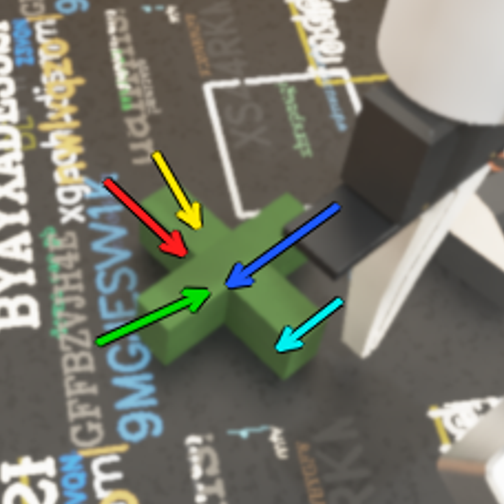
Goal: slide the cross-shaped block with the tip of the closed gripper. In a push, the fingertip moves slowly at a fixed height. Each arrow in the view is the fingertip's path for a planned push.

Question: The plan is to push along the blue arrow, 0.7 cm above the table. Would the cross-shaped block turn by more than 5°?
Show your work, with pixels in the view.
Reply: The push goes from (336, 207) to (230, 284).
In the view, it goes mostly left.
The center of mass is at (227, 277). Projected to the push's height, it's at (225, 287).
The push's line passes through the center of mass.
Pushing left, through the center of mass, slides it with almost no turn.
Answer: No
